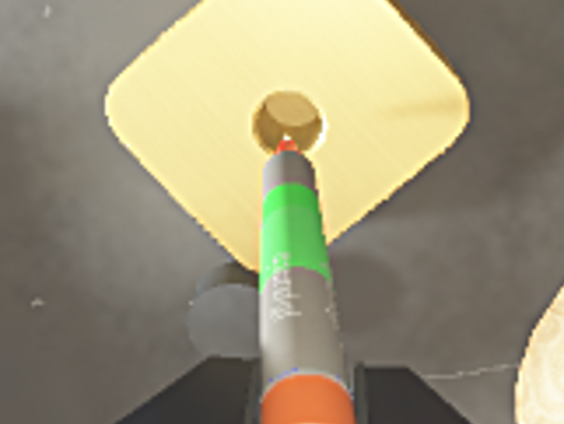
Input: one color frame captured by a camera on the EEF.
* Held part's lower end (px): [286, 137]
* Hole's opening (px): [289, 125]
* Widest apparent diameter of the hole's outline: 67 px
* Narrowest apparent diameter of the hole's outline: 62 px
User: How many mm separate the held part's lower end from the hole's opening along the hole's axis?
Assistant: Can't tell exactly at this size: about 0 to 16 mm. A closer look would help.
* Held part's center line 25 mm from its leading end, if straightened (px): [280, 174]
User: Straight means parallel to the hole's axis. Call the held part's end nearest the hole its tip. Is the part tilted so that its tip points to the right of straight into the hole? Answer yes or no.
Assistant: no
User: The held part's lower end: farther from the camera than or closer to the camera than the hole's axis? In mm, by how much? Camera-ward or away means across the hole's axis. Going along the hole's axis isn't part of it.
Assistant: 0.2 mm closer
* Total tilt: 4°
